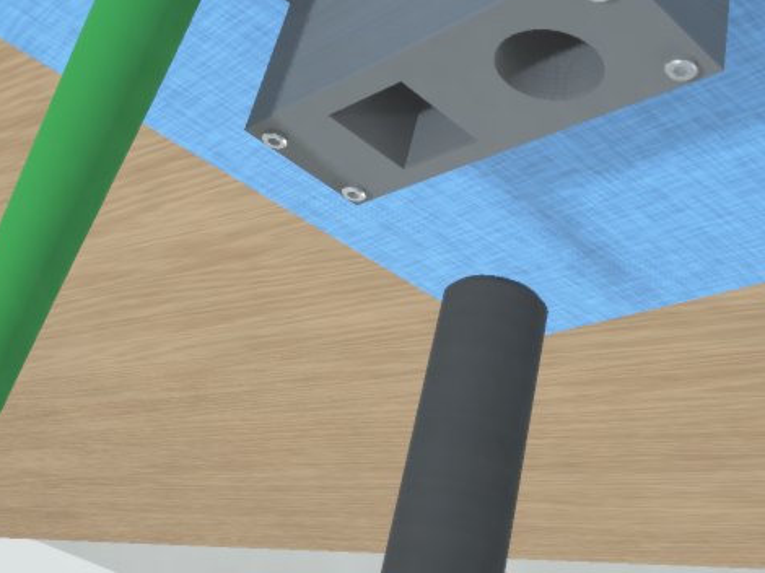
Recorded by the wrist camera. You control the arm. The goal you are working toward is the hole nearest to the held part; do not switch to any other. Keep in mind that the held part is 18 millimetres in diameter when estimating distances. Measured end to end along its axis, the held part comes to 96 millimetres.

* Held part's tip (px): [497, 296]
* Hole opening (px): [548, 66]
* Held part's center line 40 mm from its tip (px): [451, 531]
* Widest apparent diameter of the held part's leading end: 88 px
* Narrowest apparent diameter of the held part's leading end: 38 px
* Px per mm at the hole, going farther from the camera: 3.2
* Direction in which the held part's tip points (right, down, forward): [0.21, -0.83, 0.52]
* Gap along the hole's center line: 50.2 mm
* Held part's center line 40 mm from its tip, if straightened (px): [451, 531]
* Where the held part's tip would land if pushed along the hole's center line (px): [541, 67]
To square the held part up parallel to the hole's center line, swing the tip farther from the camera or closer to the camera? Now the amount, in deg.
0 deg
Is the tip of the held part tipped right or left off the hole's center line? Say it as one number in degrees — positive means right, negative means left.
0
